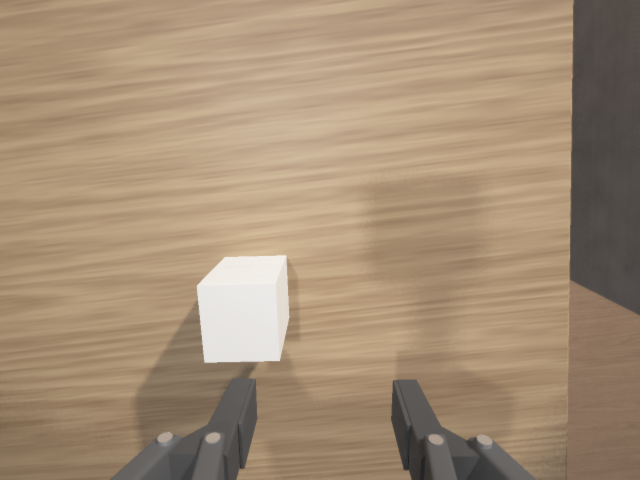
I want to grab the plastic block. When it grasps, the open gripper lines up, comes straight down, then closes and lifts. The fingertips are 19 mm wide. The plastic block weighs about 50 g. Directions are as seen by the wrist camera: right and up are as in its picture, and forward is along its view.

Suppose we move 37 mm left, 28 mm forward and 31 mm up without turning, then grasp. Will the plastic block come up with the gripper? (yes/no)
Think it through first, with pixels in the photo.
Open fingertips: (189, 311) and (304, 312)
Their height above the table: 26 mm
Way in: clear.
The fingers overlap it by 22 mm from their tips.
Width at the pads: 32 mm
Once gripped, the pads press on it head-on.
Weight: about 50 g
Center of mass: (249, 303), 3 mm horizontally from the middle of where it's gripped
The pads can hold that.
Answer: yes
